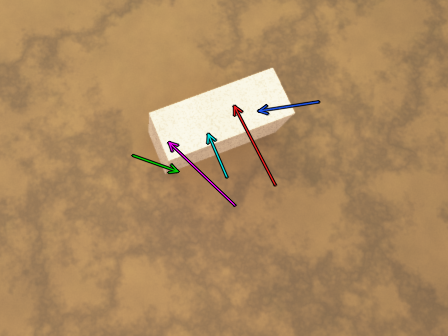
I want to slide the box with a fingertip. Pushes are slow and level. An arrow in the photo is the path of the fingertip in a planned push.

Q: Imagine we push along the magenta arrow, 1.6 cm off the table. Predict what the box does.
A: It slides, and turns clockwise by about 35° (seen from above).
